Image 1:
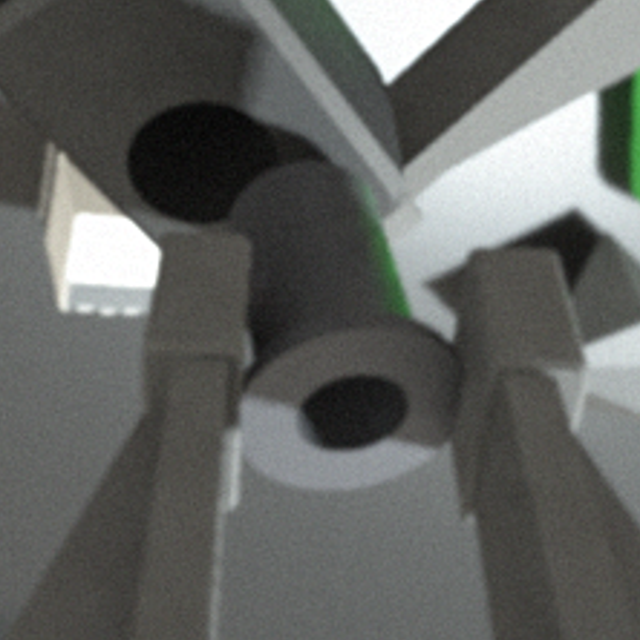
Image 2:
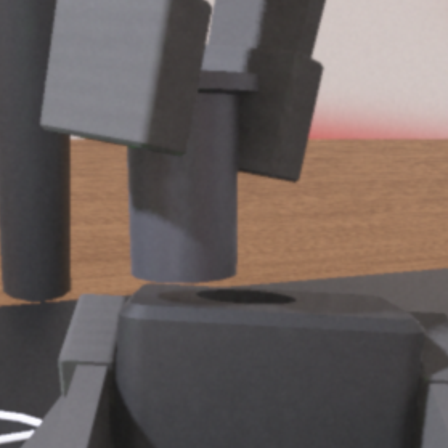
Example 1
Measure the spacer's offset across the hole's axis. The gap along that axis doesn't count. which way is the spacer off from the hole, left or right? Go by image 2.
left
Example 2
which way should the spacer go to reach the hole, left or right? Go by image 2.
right
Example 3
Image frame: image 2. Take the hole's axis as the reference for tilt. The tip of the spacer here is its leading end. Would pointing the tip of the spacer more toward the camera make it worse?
No
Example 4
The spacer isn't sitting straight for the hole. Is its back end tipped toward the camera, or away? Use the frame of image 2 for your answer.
Toward
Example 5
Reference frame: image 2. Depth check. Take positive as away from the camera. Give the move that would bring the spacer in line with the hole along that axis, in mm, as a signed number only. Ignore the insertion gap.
+5.7
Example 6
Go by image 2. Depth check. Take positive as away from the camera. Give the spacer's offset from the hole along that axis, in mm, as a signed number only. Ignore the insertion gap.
-5.7
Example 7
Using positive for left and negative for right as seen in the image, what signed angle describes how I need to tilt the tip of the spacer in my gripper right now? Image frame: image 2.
3°
